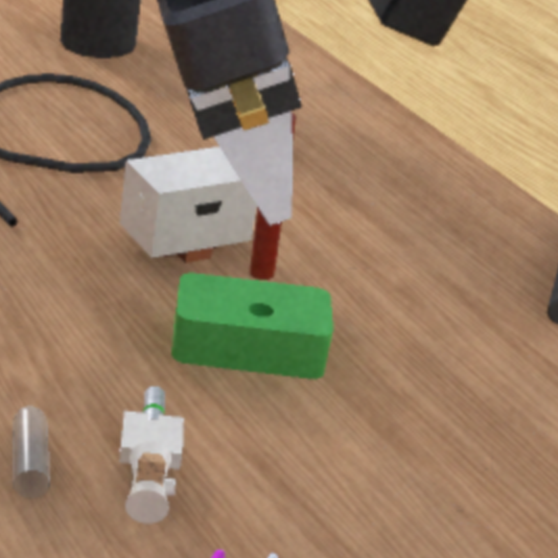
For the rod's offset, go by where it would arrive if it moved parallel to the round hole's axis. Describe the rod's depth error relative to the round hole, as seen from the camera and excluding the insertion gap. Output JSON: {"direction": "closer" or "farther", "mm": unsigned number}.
{"direction": "farther", "mm": 7}

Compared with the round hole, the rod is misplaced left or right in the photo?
Left

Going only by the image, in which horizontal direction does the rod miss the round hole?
Leftward

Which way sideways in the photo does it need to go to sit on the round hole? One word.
right
